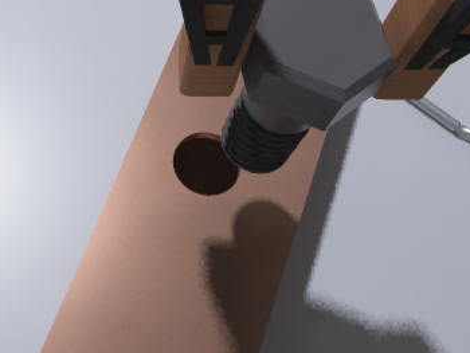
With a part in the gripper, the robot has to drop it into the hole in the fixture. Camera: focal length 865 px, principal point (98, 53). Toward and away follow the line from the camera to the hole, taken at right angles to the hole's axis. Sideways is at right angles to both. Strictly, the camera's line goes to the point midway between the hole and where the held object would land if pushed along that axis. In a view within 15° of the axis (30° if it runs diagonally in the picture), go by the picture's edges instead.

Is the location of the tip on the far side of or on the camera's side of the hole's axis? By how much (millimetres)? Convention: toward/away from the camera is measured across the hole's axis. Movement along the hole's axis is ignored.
Camera's side, 2.3 mm
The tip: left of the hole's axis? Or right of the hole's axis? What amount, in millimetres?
Right, 7.8 mm
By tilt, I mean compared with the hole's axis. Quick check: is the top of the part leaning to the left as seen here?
No.
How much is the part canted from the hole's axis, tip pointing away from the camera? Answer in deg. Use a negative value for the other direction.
-6
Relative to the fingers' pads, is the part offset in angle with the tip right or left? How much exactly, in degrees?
Left, 7°
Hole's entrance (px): (206, 163)
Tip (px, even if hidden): (254, 143)
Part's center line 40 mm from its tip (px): (317, 40)
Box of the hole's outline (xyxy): [172, 132, 240, 195]
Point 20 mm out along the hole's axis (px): (221, 129)
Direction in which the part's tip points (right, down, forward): [-0.14, 0.55, 0.82]
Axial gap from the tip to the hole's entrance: 25.6 mm
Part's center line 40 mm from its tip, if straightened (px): (302, 53)
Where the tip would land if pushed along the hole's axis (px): (232, 185)
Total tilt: 6°
